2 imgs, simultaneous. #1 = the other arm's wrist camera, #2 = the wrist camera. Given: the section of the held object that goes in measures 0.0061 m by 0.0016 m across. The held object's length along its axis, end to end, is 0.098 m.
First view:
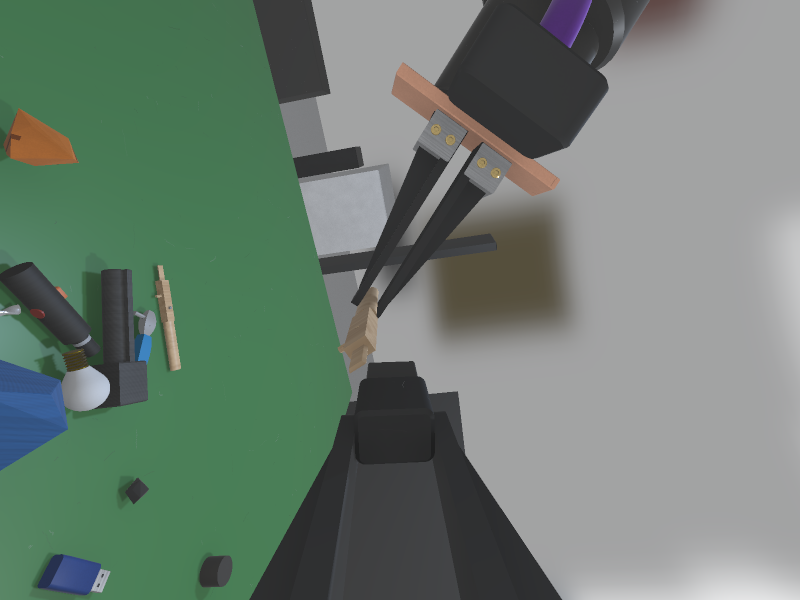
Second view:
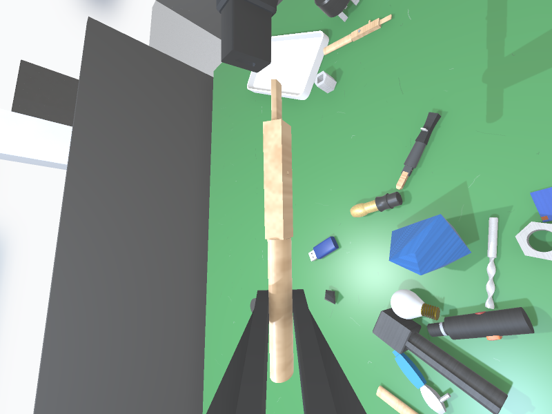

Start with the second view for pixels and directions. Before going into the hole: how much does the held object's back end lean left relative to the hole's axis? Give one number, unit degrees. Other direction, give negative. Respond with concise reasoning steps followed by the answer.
Leading end at (276, 82)
50 mm back along its center line: (279, 231)
If it were straight, that would be at (274, 230)
The difference has a component of 4.5 px right
At about 2.93 px/mm, that's 4.5 / 2.93 = 1.5 mm
Its back end leans asin(1.5 / 50) = 2° that way, so its leading end points left
Final answer: -2

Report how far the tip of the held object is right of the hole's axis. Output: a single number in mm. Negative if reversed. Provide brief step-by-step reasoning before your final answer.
Leading end at (276, 82), hole at (246, 62)
Gap along the axis ≈ 4.3 mm
Pushed straight in, it lands at (276, 69)
Its miss has a component of 30.9 px right
Scale that way ≈ 3.07 px/mm
Offset = 30.9 / 3.07 = 10.1 mm
Final answer: 10.1

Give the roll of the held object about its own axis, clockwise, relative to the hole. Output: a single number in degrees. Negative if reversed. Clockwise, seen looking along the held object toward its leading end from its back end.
32

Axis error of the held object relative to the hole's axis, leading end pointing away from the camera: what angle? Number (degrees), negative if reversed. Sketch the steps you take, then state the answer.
If it were straight, the held object would be seen about 68° from end-on
It's seen about 65° from end-on
Its back end leans 68 - 65 = 3° toward the camera, so its leading end points away from the camera
Final answer: 3

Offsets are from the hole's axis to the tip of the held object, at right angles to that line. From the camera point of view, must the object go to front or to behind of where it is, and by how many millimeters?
To front, 3.7 mm

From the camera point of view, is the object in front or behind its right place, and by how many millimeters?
Behind, 3.7 mm
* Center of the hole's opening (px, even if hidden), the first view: (391, 376)
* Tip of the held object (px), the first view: (356, 366)
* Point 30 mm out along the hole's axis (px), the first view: (390, 346)
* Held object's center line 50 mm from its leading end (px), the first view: (364, 319)
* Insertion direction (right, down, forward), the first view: [0.04, 0.17, -0.98]
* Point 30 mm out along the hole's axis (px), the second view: (245, 157)
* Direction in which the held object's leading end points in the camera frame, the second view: [-0.02, -1.00, 0.00]
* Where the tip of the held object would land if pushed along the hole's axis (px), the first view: (355, 371)

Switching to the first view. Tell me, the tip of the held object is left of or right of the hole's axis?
Left
